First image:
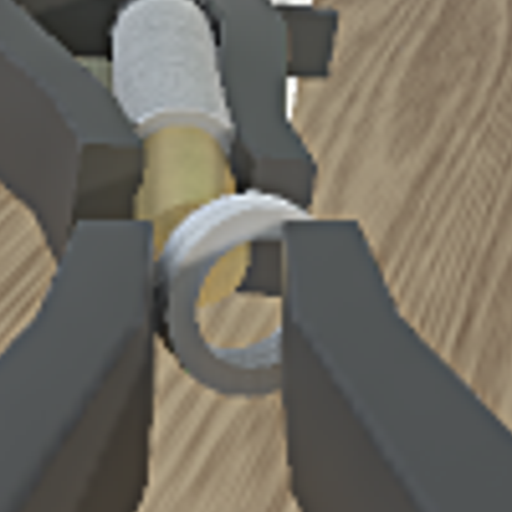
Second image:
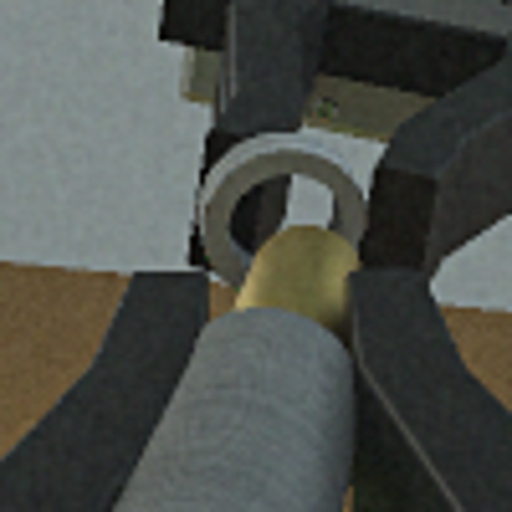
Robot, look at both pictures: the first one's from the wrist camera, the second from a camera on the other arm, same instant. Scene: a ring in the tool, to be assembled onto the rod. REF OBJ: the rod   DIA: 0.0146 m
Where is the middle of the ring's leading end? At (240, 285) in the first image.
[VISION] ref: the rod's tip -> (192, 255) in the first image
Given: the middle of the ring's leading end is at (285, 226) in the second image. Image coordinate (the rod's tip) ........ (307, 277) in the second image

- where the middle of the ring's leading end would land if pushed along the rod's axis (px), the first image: (231, 245)
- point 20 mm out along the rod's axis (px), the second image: (325, 225)
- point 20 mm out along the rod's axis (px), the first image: (202, 321)
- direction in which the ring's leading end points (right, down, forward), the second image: [0.17, 0.33, -0.93]
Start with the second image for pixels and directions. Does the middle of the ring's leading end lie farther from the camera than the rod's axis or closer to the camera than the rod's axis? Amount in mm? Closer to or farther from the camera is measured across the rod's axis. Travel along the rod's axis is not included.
0 mm
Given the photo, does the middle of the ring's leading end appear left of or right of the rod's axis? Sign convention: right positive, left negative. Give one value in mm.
-5
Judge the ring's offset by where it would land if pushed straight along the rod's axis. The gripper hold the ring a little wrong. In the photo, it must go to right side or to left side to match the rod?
Right side
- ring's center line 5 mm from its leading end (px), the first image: (256, 299)
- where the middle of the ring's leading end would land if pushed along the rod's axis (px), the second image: (271, 261)
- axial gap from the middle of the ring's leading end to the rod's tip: 13 mm
